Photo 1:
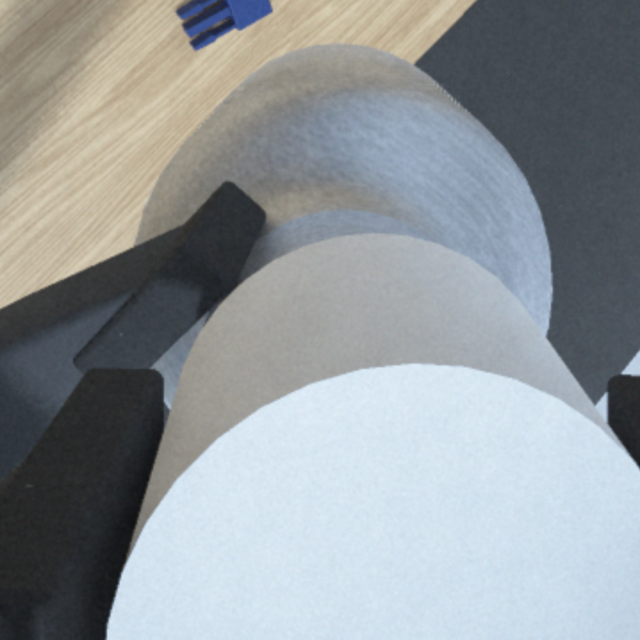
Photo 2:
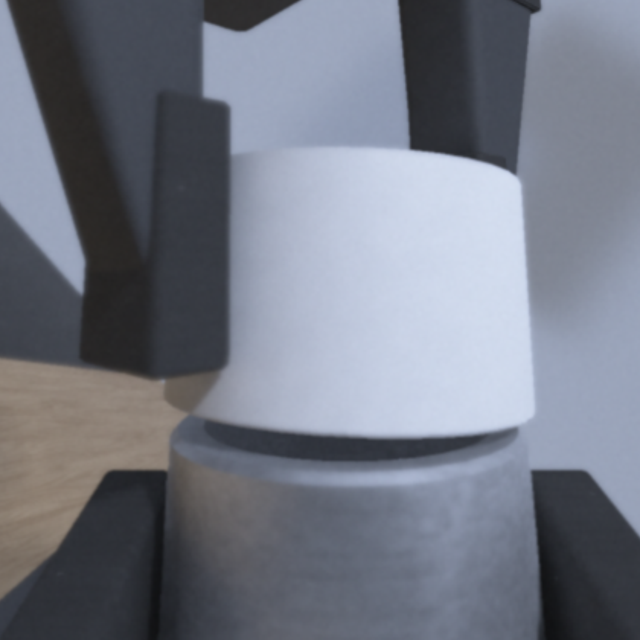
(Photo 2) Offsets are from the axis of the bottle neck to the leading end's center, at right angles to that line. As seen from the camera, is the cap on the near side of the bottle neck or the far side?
far

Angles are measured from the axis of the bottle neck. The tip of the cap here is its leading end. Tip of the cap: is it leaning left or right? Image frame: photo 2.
Left.

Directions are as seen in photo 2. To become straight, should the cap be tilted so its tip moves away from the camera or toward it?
It should be tilted so its tip moves away from the camera.
